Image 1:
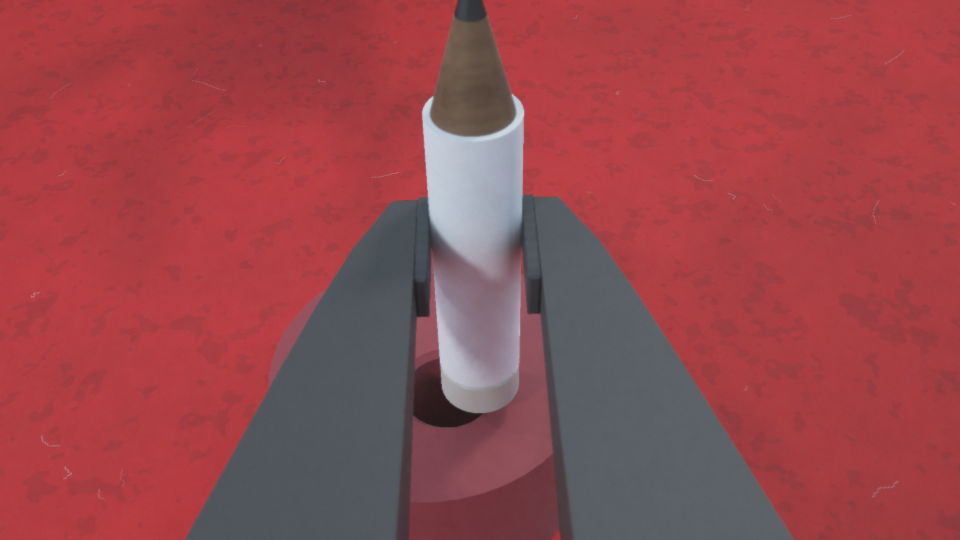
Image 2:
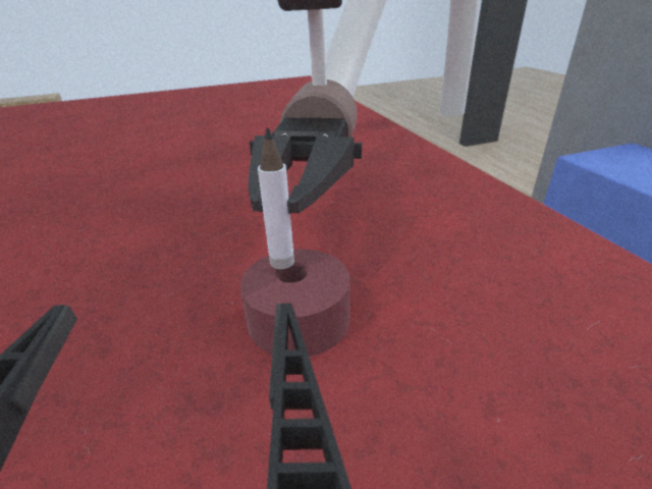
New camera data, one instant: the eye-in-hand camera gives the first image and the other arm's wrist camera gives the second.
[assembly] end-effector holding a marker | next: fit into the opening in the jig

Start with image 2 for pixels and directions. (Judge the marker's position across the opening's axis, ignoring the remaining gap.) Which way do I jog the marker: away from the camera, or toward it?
toward
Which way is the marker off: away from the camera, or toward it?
away
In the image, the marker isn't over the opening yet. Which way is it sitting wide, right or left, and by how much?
Left, 6 mm
